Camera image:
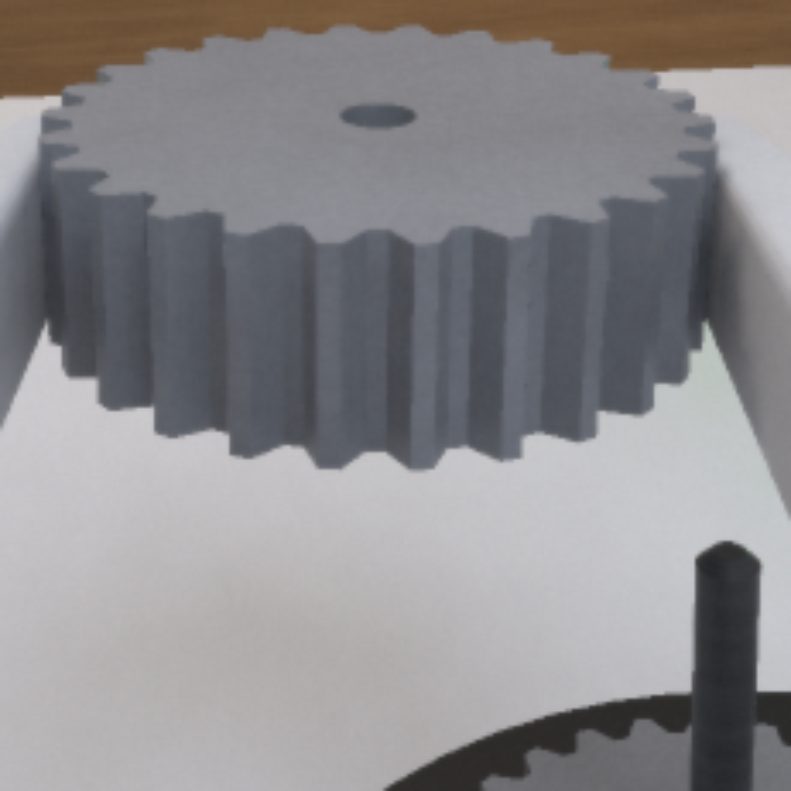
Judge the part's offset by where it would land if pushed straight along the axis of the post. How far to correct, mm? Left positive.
-27 mm

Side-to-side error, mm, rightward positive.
-27 mm

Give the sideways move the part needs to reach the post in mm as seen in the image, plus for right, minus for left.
+27 mm

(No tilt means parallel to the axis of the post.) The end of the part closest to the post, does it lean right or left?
It leans left.

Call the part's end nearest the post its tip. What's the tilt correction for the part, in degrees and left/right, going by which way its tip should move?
3° right

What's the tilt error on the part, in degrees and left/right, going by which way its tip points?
3° left

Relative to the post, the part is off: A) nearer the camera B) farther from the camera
B

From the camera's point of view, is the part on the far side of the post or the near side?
The far side

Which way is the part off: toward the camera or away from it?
Away from the camera, 2 mm.
